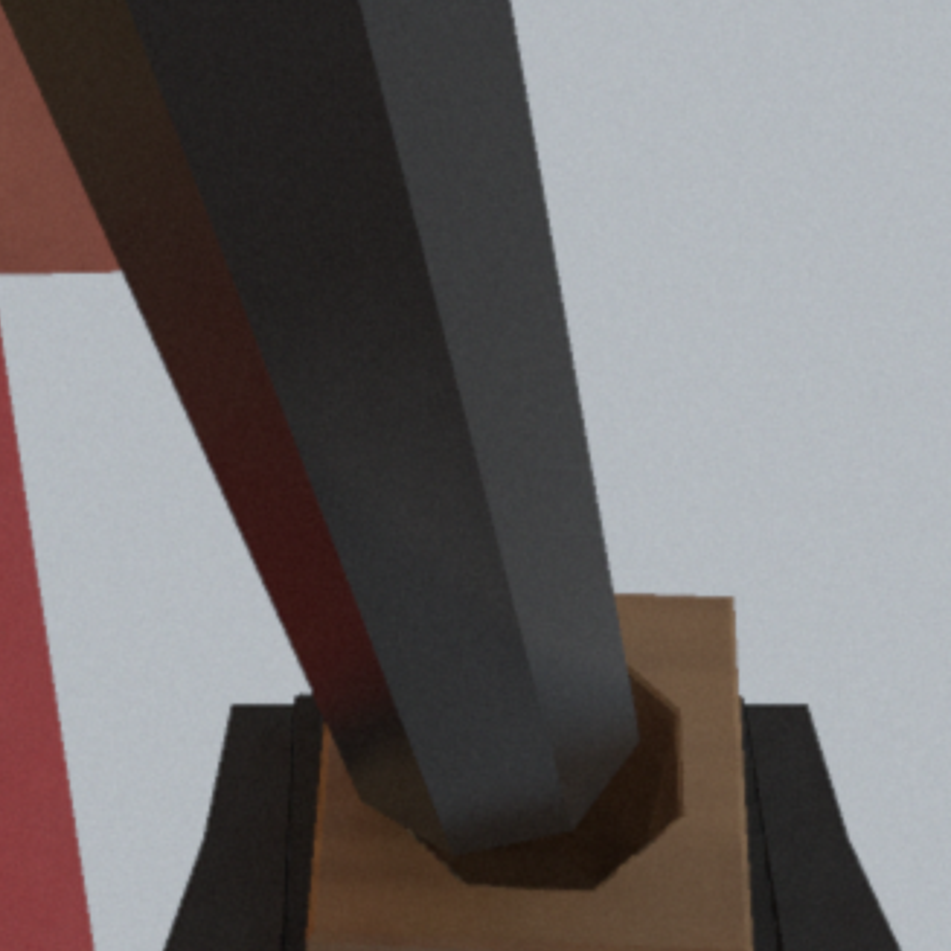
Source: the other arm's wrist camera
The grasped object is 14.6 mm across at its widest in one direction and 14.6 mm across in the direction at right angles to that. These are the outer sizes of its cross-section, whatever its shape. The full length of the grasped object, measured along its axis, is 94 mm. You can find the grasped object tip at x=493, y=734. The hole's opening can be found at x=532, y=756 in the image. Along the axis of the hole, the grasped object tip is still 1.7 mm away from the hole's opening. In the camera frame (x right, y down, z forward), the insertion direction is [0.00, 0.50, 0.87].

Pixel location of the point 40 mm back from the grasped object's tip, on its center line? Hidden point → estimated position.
x=305, y=117
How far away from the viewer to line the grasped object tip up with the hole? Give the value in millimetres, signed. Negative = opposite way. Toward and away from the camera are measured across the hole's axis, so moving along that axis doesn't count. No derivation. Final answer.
-0.1
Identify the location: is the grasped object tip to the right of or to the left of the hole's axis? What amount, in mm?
Left, 2.1 mm
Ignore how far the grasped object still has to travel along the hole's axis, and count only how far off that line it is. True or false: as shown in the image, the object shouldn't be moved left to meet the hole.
True
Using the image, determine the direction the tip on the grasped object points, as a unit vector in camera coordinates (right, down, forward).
[0.19, 0.49, 0.85]
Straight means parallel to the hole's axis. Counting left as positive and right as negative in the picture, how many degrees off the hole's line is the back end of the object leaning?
11°
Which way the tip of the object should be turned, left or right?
It should be turned to the left.
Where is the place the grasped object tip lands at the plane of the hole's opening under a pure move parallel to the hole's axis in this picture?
x=492, y=750
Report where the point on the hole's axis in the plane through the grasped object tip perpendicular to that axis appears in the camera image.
x=534, y=739
